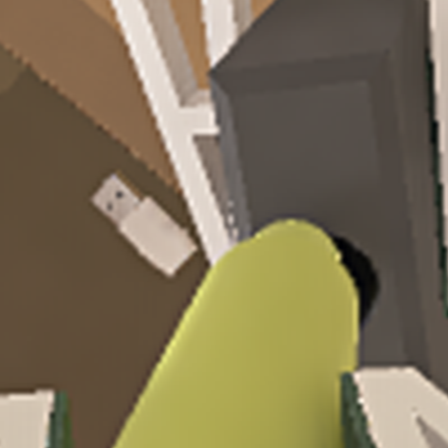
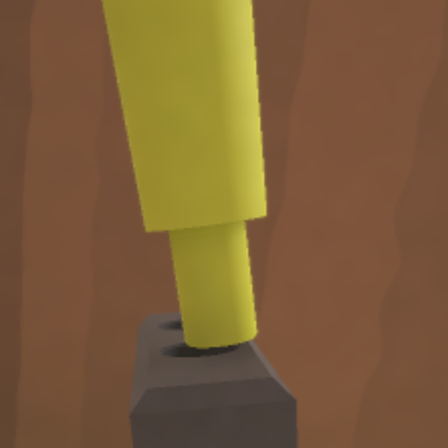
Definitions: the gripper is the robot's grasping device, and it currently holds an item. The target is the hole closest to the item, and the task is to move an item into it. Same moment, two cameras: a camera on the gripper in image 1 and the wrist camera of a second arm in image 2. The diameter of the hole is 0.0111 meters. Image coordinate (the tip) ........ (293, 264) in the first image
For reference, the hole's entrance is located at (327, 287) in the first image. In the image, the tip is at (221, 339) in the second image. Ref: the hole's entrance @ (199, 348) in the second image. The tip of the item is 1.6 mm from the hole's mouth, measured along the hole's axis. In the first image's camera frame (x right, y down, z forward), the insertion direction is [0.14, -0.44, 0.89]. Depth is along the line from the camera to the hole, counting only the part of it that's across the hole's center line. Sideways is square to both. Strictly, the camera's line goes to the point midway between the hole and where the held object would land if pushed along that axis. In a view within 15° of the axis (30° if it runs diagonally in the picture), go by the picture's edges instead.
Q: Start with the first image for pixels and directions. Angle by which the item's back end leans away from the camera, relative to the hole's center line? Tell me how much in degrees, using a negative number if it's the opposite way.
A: -1.6
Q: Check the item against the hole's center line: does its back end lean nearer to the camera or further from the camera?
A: nearer
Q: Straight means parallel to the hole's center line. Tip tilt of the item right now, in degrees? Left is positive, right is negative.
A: +2.8°
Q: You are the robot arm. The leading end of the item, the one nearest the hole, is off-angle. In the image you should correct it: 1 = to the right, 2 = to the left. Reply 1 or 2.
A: 1
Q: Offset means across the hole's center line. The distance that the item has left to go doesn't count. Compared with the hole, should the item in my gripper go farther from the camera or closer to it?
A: It should go farther from the camera.
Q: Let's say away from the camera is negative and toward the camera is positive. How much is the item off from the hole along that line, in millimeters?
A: +1.5 mm
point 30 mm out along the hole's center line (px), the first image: (285, 393)
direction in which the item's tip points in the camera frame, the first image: [0.08, -0.44, 0.90]
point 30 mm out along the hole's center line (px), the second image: (179, 113)
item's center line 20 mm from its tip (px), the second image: (201, 184)
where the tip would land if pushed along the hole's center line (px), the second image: (222, 351)
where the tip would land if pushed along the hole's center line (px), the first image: (295, 259)
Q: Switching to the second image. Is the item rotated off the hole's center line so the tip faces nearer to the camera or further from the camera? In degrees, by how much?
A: 0.2° further
